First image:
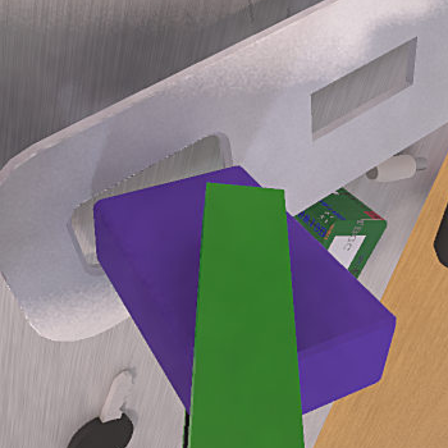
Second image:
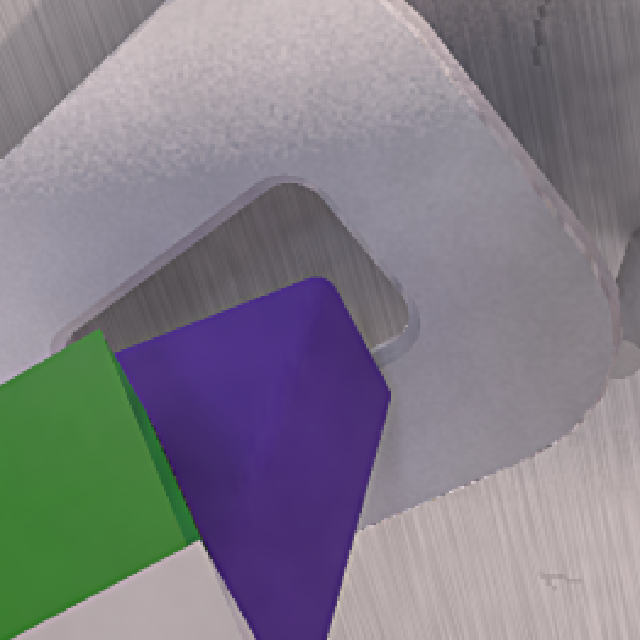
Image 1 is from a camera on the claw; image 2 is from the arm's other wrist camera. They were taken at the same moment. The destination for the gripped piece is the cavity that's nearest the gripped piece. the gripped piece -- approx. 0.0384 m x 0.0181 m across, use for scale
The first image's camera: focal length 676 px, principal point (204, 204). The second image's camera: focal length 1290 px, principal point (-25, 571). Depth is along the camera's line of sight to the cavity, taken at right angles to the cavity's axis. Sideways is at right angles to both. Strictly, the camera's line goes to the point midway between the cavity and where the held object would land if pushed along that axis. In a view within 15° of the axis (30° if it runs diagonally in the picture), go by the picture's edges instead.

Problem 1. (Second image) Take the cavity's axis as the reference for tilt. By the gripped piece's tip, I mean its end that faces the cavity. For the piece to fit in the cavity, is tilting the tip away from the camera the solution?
No
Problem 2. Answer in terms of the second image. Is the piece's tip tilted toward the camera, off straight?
No.
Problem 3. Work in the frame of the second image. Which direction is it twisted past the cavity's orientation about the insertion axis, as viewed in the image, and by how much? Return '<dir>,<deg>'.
clockwise,14
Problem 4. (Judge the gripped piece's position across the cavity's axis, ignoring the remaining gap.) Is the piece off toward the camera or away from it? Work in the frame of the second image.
away
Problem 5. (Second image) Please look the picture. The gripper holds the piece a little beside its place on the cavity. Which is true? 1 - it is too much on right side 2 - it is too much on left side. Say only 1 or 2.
1
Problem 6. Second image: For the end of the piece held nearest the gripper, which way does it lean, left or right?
right
